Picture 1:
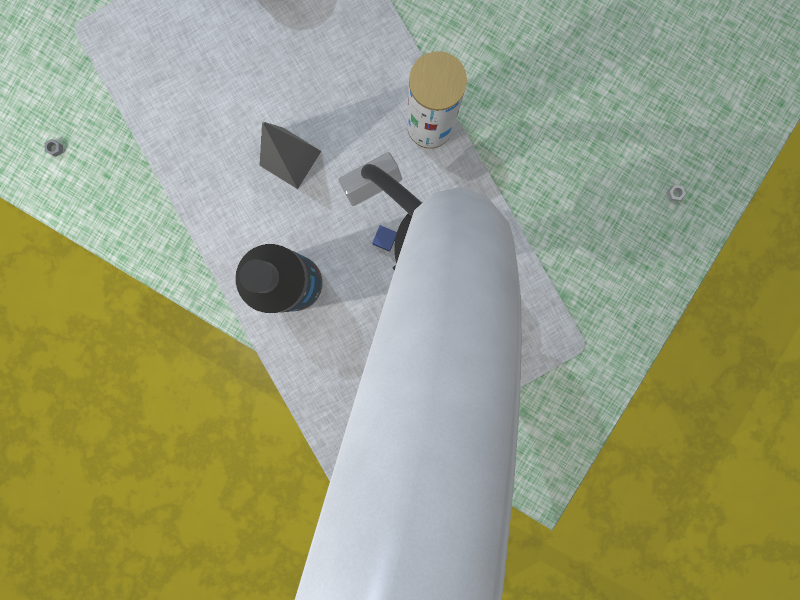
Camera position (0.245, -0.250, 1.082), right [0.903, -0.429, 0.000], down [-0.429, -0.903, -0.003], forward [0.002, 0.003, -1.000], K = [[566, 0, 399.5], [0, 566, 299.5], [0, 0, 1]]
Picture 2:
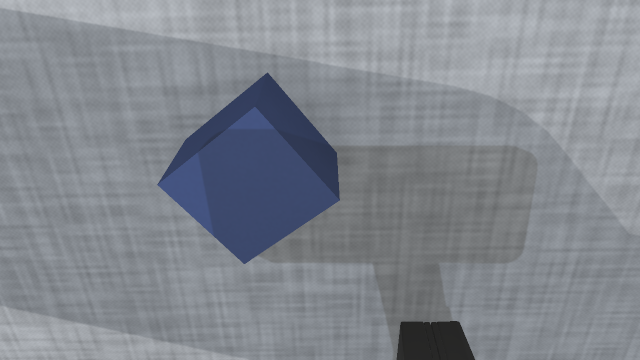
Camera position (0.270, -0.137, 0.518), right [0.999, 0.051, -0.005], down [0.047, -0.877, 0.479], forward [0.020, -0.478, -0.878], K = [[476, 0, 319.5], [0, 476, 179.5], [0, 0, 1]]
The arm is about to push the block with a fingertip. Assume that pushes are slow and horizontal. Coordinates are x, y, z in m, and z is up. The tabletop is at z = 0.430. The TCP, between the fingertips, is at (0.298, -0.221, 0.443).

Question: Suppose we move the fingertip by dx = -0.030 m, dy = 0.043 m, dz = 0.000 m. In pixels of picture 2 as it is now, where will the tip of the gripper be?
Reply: (295, 175)

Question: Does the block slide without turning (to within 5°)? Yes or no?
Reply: No
